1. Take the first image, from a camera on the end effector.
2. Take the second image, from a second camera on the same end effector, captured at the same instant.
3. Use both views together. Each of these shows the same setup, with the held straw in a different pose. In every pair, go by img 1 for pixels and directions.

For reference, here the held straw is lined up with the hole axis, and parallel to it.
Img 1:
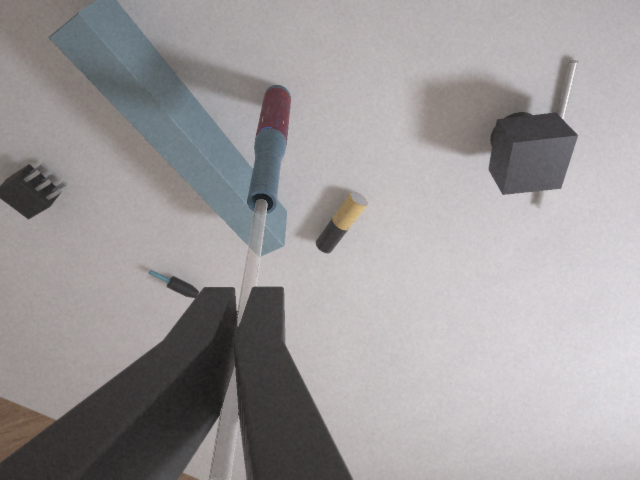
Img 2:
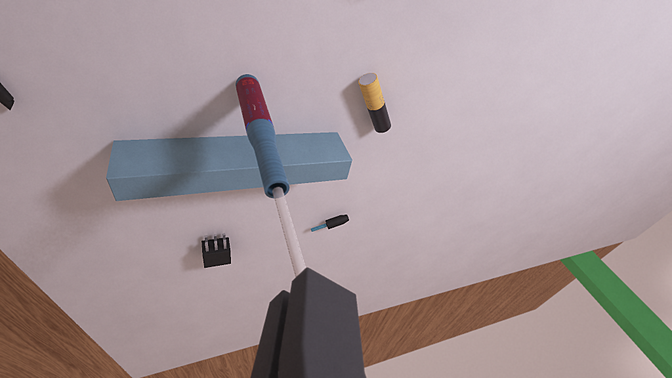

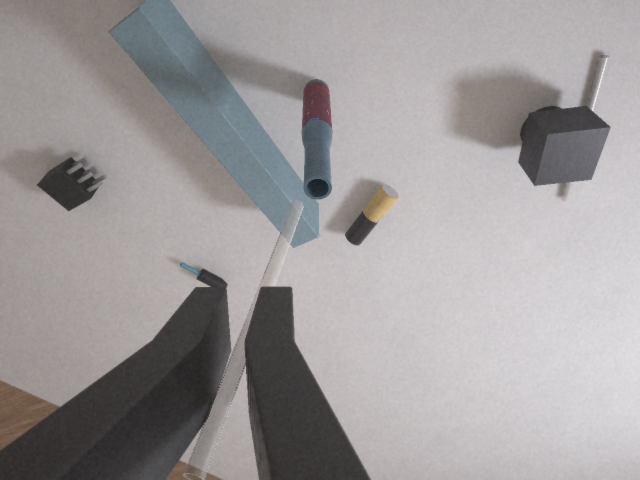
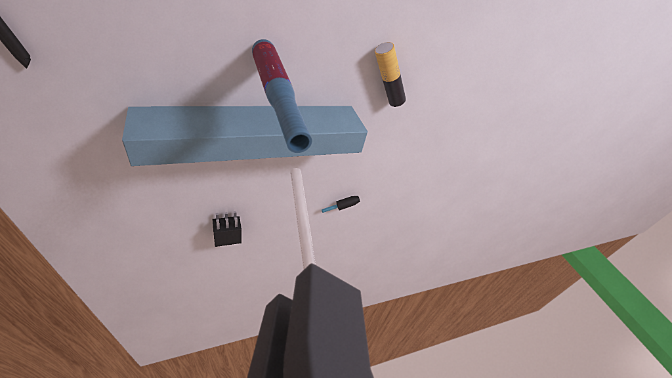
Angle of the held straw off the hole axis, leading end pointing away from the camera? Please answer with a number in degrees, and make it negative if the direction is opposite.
-0.8
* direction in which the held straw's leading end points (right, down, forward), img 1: [0.19, -0.66, 0.73]

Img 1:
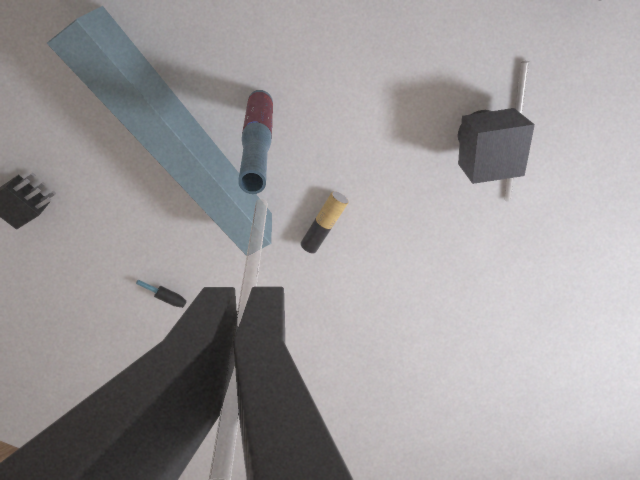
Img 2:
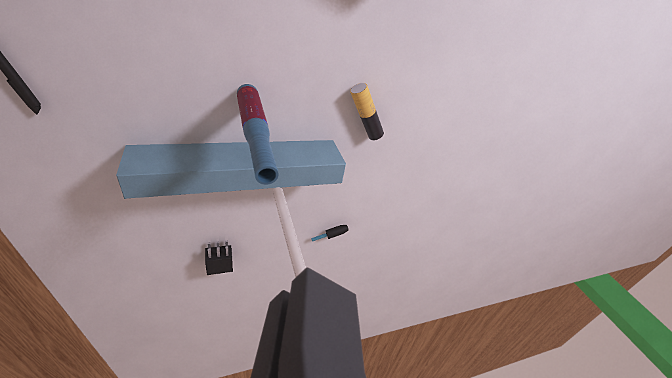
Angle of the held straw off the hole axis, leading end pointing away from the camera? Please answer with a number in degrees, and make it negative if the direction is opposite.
-5.3
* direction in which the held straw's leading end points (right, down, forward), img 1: [-0.01, -0.67, 0.74]

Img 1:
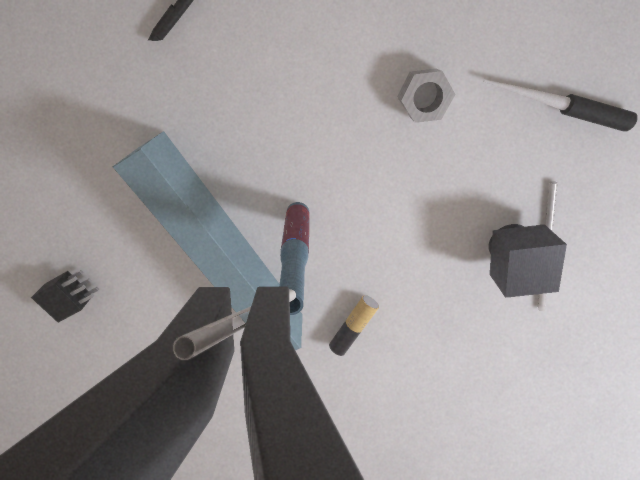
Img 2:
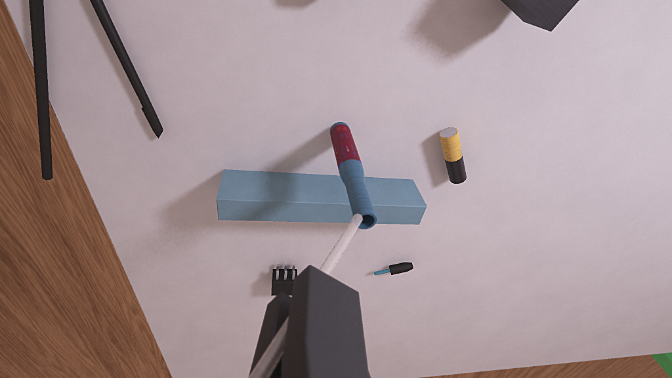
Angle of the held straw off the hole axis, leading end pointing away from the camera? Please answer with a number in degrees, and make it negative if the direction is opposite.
28.6
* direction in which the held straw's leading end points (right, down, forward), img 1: [0.14, 0.03, 0.99]

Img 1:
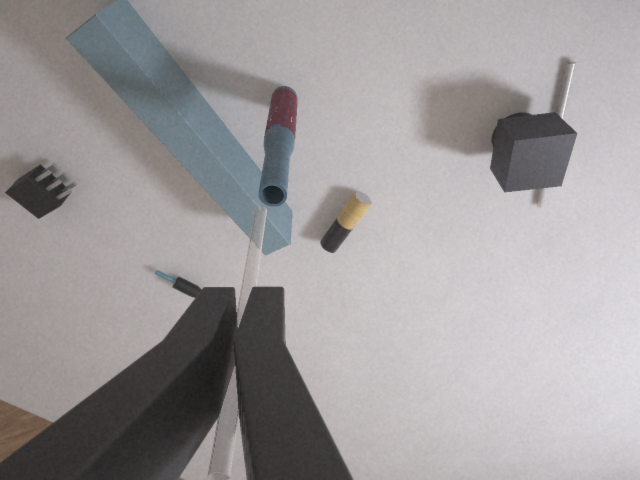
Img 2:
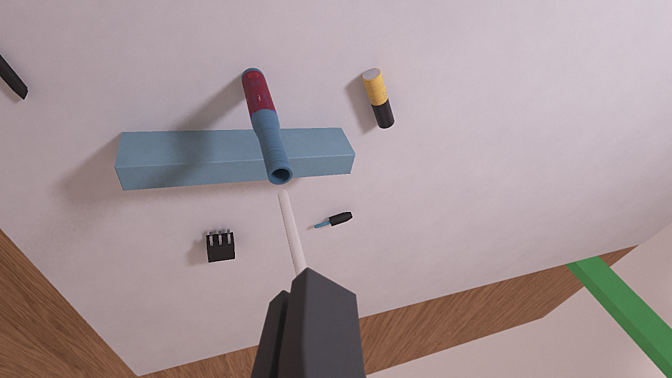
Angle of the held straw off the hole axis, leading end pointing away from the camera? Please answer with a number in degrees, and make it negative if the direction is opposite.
1.8
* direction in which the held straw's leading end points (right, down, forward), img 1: [-0.02, -0.63, 0.78]

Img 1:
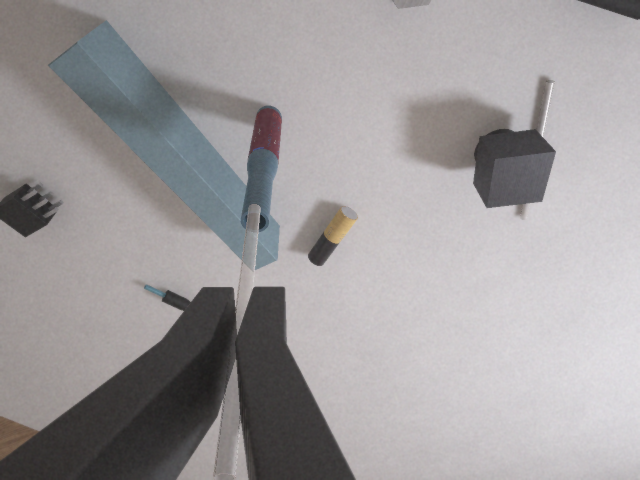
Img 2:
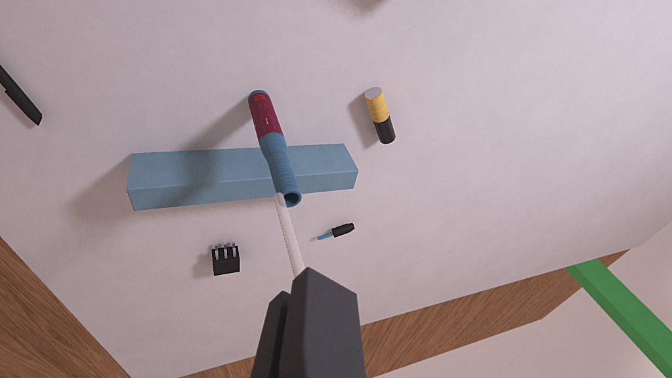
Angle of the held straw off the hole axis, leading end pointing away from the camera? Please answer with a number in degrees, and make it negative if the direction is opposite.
1.6
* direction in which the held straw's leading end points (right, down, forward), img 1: [-0.06, -0.64, 0.77]
